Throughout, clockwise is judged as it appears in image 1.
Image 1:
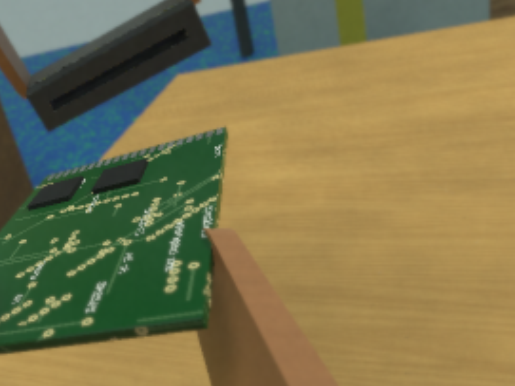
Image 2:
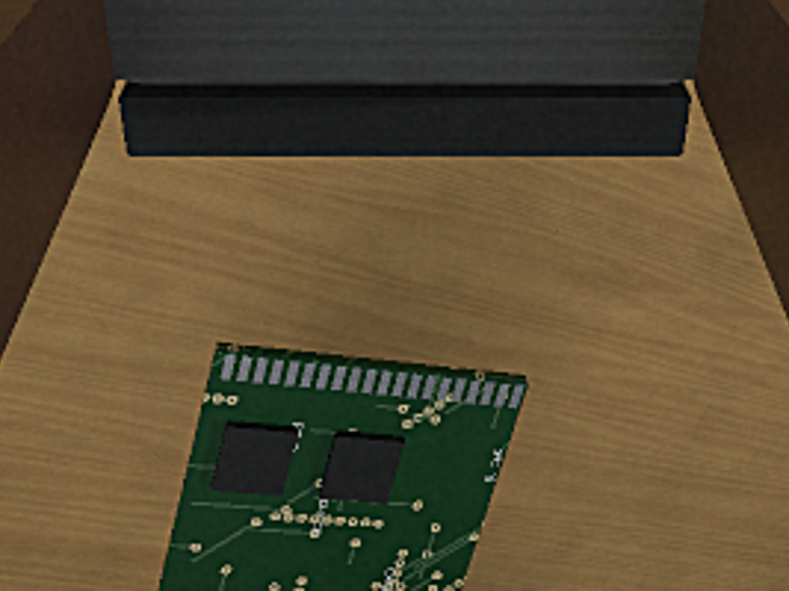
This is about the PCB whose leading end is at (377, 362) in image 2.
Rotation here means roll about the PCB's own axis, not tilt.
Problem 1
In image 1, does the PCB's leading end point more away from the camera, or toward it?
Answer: away

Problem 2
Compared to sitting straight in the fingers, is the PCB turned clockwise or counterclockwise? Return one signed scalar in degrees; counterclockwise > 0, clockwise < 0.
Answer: 22

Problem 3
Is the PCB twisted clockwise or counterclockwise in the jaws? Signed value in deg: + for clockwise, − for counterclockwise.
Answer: -22
